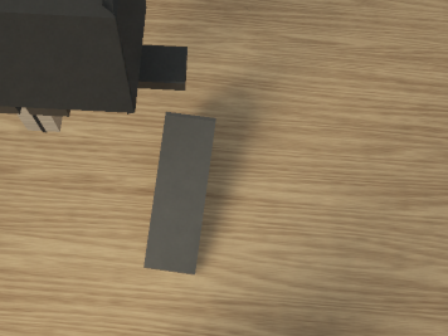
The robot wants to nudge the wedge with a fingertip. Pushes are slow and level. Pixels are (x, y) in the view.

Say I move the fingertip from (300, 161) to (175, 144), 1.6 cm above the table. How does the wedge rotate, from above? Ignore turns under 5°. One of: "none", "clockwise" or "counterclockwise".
counterclockwise
